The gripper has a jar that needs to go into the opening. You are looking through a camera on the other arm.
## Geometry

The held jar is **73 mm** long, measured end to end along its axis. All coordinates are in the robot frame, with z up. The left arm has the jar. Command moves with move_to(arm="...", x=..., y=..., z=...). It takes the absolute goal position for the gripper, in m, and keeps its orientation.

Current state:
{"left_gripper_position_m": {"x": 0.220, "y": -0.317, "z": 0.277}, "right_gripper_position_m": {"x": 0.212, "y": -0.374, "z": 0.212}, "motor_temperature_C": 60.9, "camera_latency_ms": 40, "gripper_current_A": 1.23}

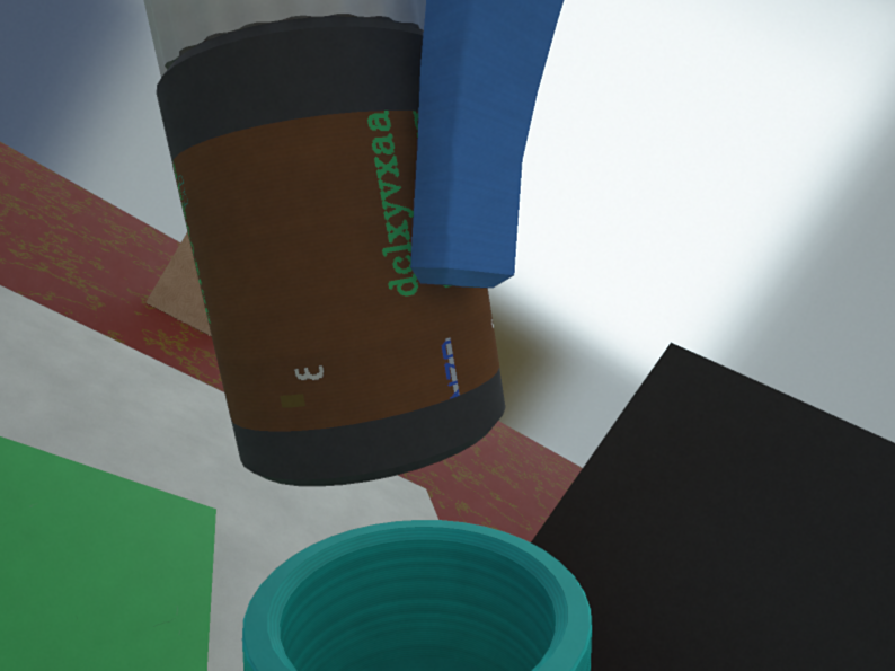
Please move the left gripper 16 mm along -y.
move_to(arm="left", x=0.220, y=-0.333, z=0.277)
